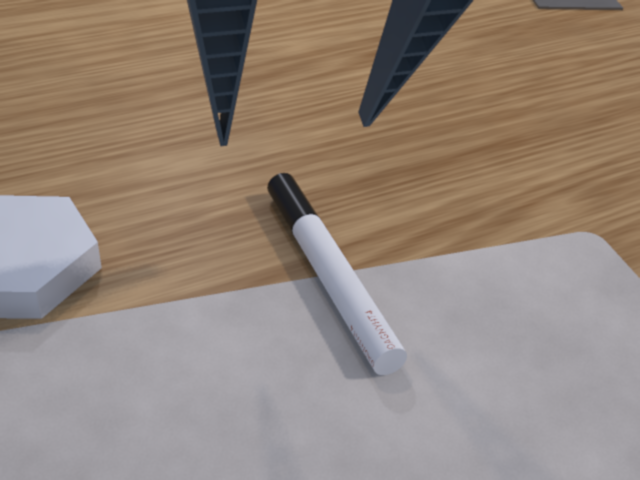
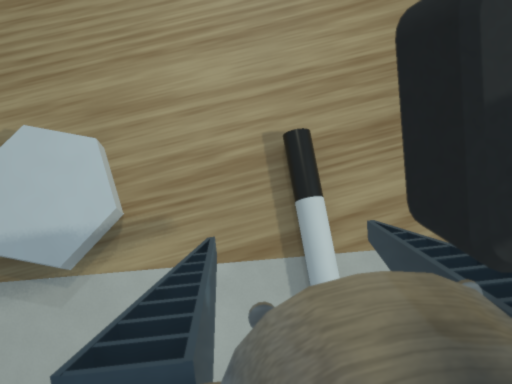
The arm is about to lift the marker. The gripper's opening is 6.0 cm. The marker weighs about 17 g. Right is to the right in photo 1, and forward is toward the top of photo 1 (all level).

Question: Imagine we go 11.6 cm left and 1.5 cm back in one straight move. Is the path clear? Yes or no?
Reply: Yes
